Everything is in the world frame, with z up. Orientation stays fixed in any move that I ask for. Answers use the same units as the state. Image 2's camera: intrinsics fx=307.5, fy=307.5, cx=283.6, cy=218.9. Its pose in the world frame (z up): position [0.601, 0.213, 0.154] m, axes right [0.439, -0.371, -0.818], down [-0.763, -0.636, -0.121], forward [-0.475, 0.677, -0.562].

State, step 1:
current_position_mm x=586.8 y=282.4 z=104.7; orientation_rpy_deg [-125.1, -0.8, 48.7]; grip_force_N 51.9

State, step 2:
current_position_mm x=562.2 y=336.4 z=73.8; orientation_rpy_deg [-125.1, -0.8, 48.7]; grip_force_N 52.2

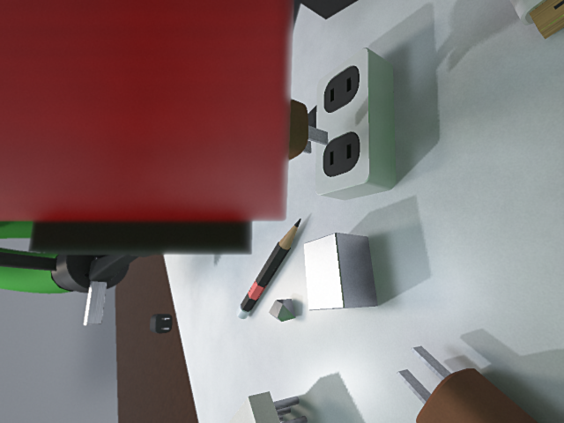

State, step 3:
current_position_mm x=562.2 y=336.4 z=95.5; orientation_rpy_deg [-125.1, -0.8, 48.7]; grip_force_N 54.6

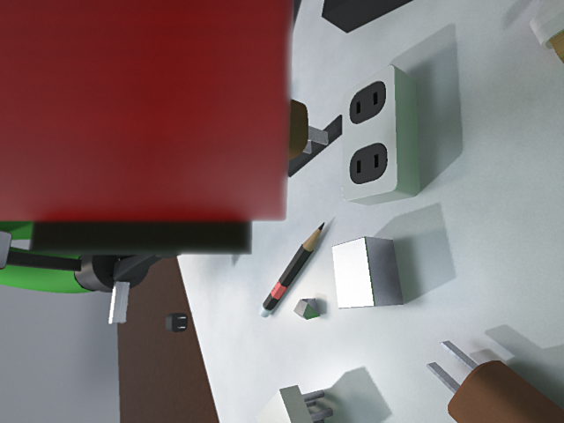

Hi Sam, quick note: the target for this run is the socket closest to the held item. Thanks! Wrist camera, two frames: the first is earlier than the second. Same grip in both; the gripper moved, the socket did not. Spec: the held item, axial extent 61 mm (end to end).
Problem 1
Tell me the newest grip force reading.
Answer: 54.6 N
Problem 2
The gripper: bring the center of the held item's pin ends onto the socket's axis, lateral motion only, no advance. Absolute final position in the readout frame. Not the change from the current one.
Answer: x=560.6 y=334.9 z=95.5
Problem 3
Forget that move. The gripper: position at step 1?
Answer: x=586.8 y=282.4 z=104.7
